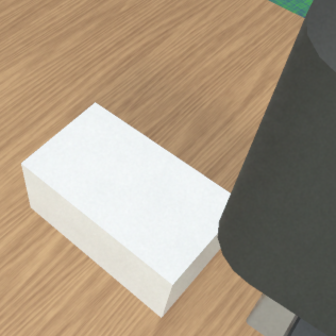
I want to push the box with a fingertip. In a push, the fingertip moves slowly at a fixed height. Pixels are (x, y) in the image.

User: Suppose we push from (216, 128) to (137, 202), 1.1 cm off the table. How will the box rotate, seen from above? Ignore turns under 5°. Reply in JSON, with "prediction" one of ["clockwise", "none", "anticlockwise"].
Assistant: {"prediction": "none"}
